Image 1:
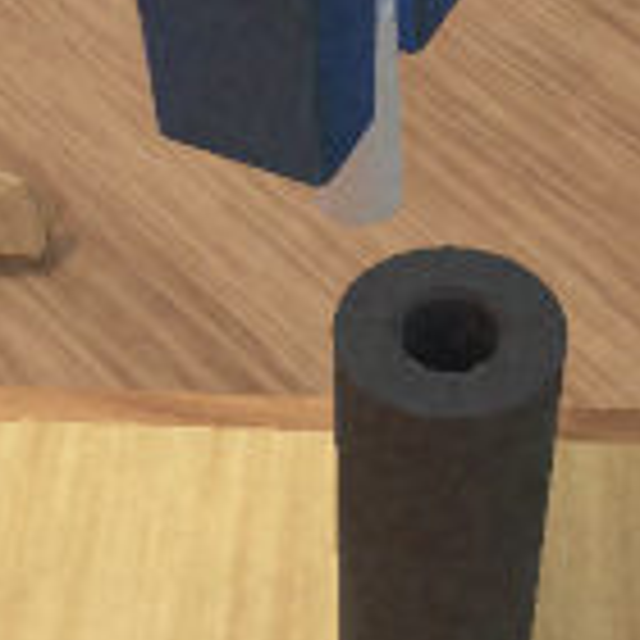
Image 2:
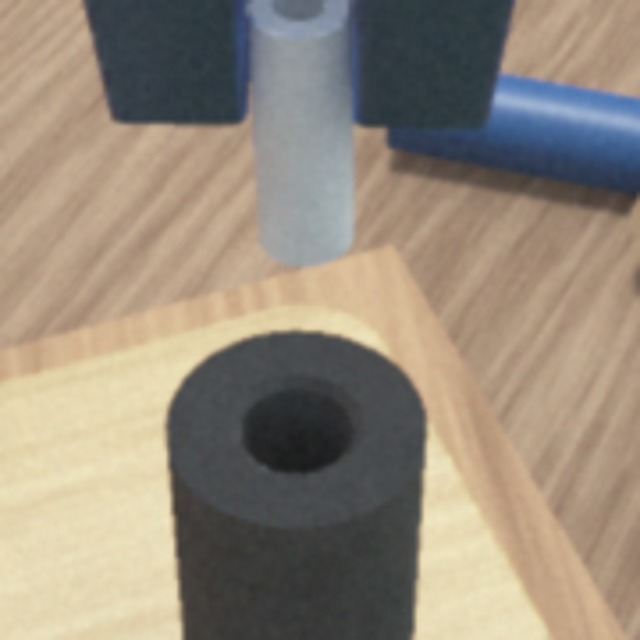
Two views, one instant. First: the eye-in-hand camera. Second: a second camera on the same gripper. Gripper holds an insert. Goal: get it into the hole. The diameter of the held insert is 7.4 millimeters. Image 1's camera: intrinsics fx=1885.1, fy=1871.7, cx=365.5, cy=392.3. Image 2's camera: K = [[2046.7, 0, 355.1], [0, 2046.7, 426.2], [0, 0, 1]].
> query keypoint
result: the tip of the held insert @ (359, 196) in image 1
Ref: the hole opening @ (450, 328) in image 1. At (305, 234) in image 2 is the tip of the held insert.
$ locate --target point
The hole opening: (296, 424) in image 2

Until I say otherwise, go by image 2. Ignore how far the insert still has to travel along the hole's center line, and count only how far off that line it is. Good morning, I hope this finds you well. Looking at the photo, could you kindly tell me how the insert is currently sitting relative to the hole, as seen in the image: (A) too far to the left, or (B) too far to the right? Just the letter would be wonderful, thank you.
B
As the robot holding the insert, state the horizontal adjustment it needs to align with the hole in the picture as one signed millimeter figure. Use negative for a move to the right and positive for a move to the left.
+0.8 mm
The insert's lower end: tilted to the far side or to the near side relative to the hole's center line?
Near side
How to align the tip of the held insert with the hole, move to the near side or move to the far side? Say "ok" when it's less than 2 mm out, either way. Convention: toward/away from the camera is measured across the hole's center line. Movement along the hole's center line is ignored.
Near side
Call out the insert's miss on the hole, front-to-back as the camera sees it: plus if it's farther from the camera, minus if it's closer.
+9.1 mm
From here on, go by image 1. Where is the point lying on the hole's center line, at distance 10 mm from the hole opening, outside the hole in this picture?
(454, 248)
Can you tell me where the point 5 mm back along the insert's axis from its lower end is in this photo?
(356, 153)
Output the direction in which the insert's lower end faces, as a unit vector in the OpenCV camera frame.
[0.04, 0.65, 0.76]
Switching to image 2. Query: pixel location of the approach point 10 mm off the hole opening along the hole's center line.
(295, 336)
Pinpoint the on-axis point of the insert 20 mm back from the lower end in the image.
(299, 19)
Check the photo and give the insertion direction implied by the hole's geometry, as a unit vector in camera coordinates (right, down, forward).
[-0.02, 0.66, 0.75]
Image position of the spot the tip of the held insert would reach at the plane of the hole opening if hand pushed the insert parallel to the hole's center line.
(306, 341)
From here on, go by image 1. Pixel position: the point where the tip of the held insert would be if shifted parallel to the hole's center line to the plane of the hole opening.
(359, 293)
